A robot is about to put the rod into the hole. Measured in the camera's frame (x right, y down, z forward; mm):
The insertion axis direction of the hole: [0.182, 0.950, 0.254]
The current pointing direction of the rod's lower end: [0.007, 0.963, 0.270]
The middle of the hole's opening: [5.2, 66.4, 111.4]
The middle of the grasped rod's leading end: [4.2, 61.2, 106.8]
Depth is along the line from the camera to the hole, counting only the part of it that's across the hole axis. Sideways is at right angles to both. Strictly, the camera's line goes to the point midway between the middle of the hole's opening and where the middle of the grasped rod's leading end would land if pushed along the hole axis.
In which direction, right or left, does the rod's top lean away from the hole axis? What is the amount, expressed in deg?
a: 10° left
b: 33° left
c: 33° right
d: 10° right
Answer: d
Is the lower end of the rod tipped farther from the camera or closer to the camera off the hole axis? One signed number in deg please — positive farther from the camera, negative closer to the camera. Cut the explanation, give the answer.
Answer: 2
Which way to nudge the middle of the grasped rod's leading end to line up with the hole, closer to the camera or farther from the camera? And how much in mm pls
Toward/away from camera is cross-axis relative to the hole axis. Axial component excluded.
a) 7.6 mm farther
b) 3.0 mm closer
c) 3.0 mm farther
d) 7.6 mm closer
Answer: c
